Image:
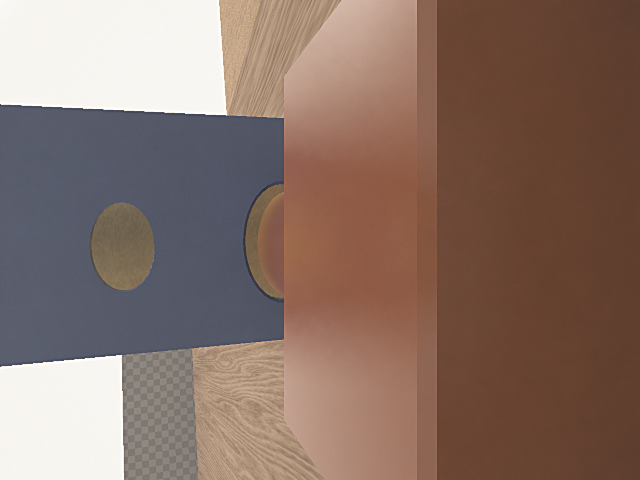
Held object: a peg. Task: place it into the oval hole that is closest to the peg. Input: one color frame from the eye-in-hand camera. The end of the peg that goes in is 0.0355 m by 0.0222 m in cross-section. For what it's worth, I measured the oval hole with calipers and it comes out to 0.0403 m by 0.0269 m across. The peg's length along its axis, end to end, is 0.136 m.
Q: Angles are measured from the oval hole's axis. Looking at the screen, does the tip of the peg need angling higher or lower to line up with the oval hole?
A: Higher
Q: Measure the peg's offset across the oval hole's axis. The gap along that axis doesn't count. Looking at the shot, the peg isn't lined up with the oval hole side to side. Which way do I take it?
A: Left
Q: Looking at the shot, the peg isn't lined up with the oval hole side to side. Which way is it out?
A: Right
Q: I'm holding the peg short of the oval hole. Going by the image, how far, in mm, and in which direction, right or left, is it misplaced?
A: 1.0 mm, right
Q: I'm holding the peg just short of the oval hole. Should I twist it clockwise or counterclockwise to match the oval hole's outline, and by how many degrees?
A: Counterclockwise, 2 degrees.
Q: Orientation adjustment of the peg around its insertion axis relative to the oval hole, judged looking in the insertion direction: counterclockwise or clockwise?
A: counterclockwise
